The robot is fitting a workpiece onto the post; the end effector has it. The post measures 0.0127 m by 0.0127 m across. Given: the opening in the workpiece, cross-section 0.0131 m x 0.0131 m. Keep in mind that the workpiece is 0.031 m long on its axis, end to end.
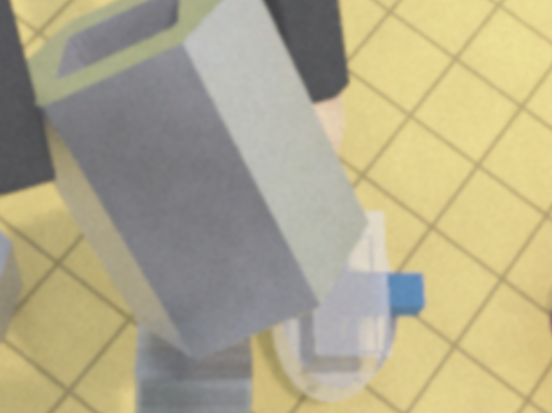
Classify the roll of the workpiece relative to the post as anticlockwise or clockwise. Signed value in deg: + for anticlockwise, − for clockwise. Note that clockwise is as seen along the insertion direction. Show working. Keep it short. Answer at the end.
Across its leading end, its midline runs from (146, 321) to (363, 227)
Matched to the post, that would run from (146, 321) to (363, 228)
So it's rolled about 0°
Answer: 0

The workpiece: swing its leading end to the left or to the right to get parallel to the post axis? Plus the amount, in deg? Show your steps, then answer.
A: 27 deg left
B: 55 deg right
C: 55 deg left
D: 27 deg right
Leading end at (253, 275)
30 mm back along its center line: (125, 41)
If it were straight, that would be at (262, 14)
The difference has a component of 136.6 px to the left
At about 10.08 px/mm, that's 136.6 / 10.08 = 13.6 mm
Its tail end leans asin(13.6 / 30) = 27° that way, so its leading end points to the right
Answer: A

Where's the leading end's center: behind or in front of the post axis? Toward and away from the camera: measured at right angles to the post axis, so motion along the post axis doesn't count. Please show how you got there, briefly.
Leading end at (253, 275), post at (194, 345)
Gap along the axis ≈ 7.5 mm
Pushed straight on, it lands at (251, 332)
Its miss has a component of 14.2 px away from the viewer
Scale that way ≈ 4.93 px/mm
Offset = 14.2 / 4.93 = 2.9 mm
Answer: behind
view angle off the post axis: 56 deg
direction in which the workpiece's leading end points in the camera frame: [0.40, 0.80, 0.44]
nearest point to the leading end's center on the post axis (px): (194, 287)
